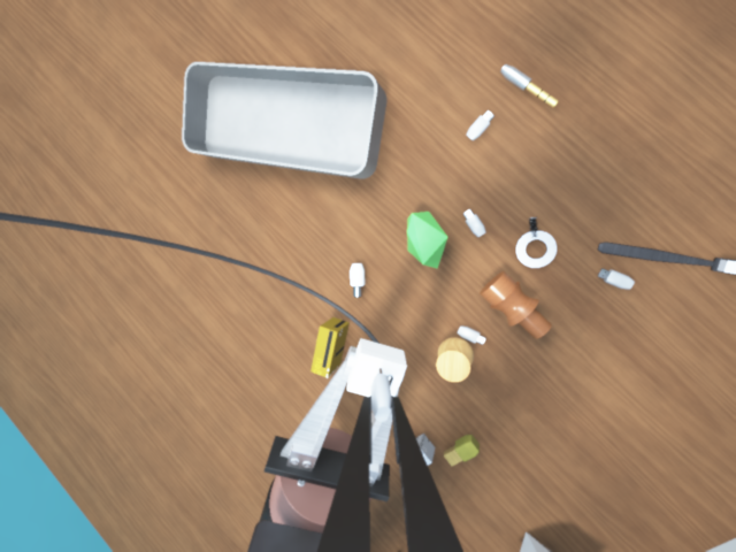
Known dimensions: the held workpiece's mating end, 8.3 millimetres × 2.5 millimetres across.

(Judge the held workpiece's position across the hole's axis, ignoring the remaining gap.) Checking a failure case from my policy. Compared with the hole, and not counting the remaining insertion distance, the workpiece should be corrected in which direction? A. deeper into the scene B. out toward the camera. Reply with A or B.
A
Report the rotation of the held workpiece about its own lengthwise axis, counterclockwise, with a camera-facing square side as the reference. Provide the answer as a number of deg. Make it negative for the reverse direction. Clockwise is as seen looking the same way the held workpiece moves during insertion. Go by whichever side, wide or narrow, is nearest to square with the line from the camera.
-23
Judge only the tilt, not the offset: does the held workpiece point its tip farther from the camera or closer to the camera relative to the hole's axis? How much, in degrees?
5° closer
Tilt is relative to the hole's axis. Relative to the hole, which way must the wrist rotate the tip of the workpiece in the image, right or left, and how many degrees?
Right, 2 degrees
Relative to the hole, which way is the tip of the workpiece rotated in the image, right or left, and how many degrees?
Left, 2 degrees
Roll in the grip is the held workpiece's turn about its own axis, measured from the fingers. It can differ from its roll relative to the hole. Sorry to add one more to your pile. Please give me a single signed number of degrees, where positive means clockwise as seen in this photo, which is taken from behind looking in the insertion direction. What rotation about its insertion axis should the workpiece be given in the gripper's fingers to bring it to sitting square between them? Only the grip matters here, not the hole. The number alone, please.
-17
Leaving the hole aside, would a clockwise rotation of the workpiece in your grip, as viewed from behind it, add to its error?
Yes
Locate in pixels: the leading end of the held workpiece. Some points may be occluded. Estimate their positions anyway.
(378, 373)
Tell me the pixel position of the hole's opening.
(388, 383)
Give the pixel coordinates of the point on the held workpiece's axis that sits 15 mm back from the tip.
(380, 394)
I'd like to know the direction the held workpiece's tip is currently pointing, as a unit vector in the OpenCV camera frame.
[-0.05, -0.38, 0.92]
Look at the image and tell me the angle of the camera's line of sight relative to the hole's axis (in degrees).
35
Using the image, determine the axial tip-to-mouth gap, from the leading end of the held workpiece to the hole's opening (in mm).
4
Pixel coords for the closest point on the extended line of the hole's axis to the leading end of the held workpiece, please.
(388, 387)
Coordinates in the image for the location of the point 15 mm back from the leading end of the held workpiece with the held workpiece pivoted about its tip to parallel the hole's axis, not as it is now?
(379, 392)
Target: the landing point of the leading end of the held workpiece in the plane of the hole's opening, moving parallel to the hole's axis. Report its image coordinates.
(378, 369)
